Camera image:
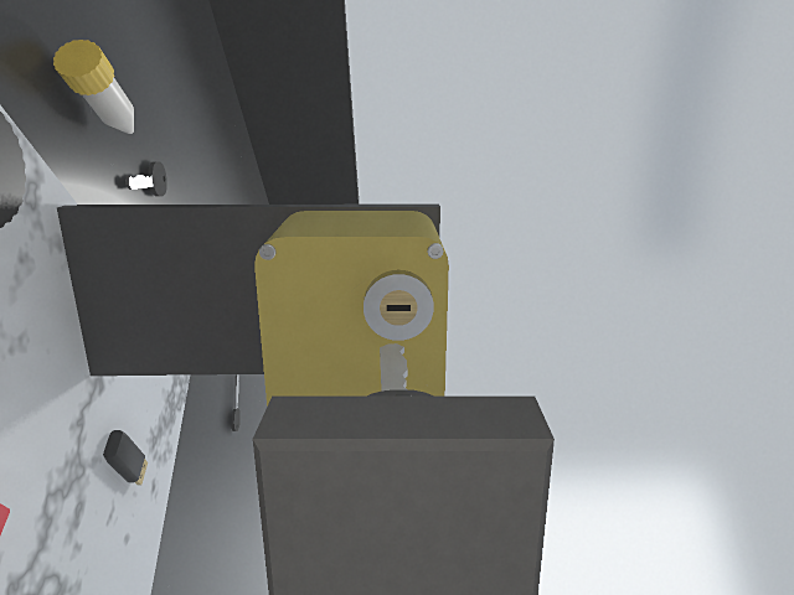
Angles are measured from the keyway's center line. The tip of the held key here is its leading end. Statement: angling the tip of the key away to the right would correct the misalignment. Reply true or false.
true
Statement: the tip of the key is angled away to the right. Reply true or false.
false
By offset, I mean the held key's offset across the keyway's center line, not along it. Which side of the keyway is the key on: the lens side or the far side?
the far side
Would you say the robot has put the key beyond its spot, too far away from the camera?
Yes
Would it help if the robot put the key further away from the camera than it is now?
No
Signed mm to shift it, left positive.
-2.8 mm
